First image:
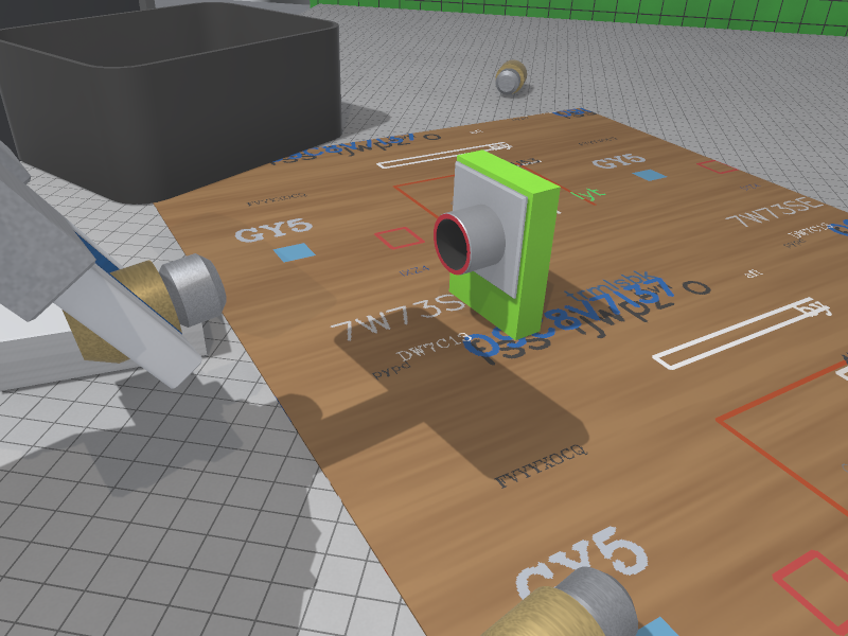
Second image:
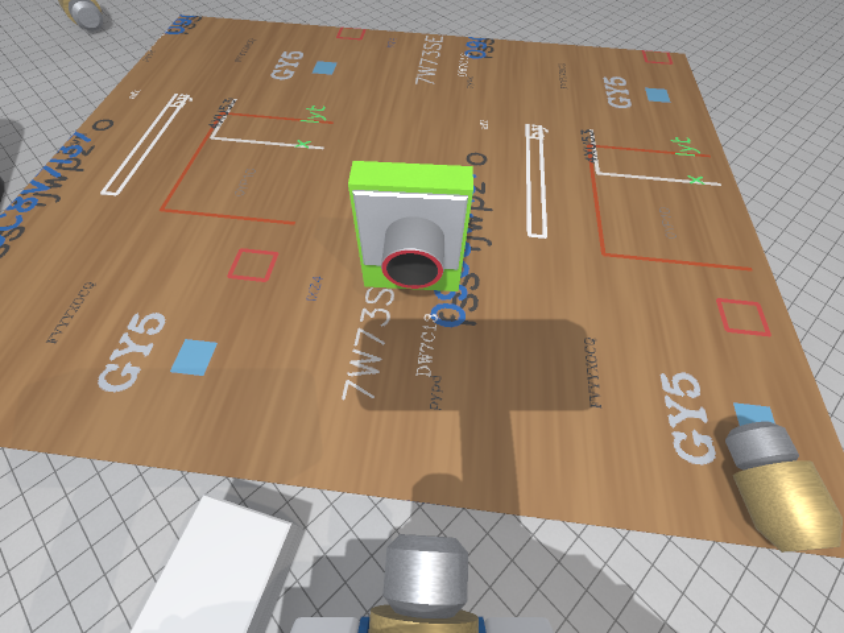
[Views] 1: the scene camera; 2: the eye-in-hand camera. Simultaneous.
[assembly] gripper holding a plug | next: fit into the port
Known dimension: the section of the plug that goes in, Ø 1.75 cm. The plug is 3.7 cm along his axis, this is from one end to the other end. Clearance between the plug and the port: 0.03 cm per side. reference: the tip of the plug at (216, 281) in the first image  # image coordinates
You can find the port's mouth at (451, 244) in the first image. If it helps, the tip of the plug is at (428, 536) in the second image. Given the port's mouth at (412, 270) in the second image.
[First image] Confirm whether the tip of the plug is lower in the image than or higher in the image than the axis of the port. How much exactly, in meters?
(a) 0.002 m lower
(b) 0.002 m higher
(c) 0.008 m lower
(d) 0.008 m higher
d
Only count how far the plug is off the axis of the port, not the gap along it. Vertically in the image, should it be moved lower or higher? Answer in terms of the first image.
Lower
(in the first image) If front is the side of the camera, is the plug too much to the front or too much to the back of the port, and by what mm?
Too much to the front, 15 mm.
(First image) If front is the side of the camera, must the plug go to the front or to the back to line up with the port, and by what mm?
To the back, 15 mm.
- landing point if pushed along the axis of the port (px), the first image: (469, 215)
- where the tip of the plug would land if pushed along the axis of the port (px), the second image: (439, 243)
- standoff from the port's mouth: 0.085 m
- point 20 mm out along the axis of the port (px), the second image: (408, 318)
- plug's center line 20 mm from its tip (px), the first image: (142, 308)
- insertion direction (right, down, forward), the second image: [0.05, -0.84, 0.54]
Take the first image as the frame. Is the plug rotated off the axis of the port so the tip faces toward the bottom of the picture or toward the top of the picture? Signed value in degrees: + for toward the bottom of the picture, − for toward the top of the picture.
-5
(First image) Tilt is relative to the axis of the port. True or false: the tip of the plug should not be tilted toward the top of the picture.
True
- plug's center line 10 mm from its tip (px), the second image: (425, 589)
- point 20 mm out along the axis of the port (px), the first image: (402, 258)
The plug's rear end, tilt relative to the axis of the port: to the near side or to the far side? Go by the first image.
far side
